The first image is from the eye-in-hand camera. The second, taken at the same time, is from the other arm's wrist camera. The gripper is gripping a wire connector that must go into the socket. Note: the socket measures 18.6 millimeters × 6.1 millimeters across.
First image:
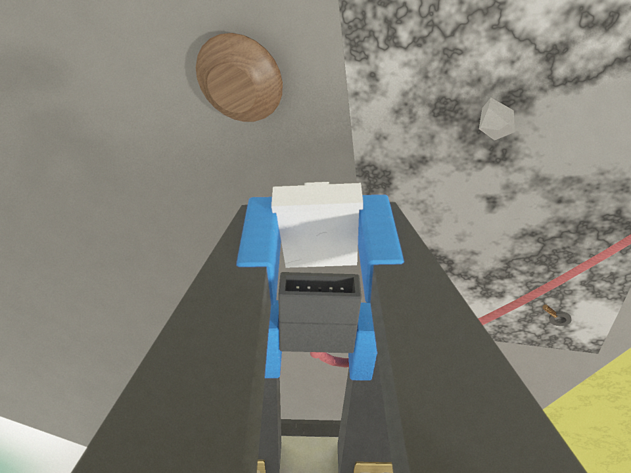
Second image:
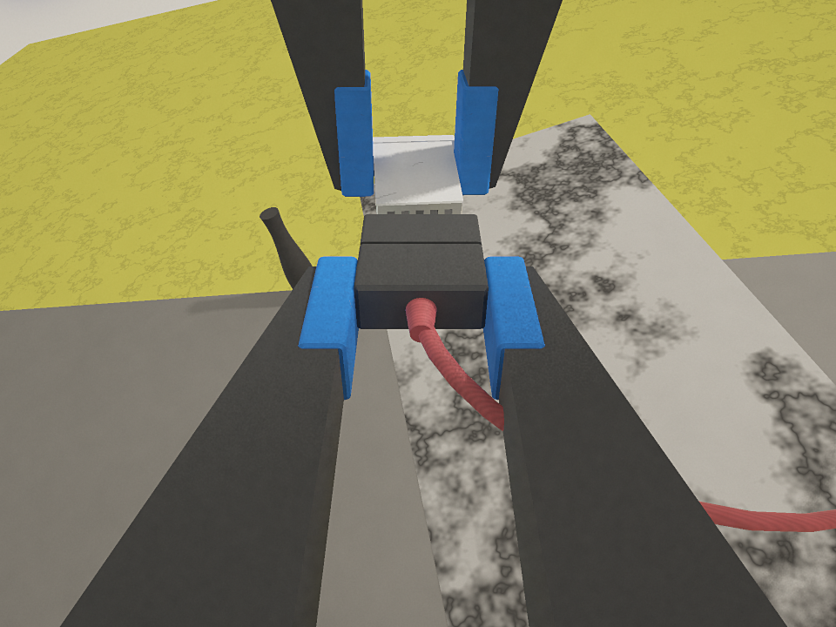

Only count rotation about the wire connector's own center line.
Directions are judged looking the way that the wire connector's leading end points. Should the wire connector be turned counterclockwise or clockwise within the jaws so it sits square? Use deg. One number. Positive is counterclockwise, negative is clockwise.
0
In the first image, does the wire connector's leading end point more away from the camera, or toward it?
away
